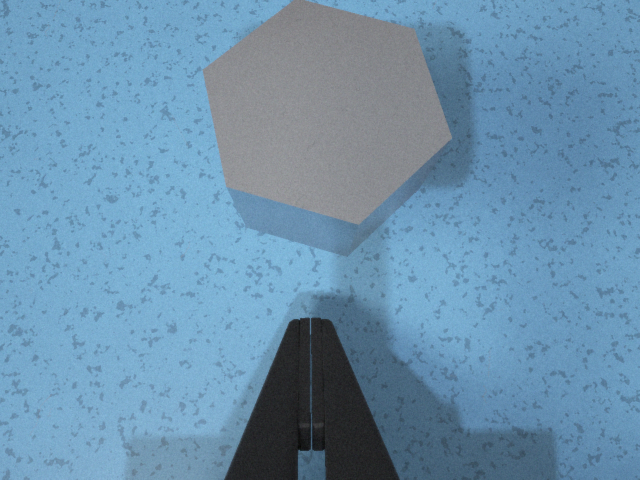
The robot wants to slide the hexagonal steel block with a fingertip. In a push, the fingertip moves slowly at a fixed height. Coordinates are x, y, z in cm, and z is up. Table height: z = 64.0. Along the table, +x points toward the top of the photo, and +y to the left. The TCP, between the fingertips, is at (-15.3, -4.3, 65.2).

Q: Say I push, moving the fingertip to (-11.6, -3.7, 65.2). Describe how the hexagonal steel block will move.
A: It slides, and turns clockwise by about 10° (seen from above).
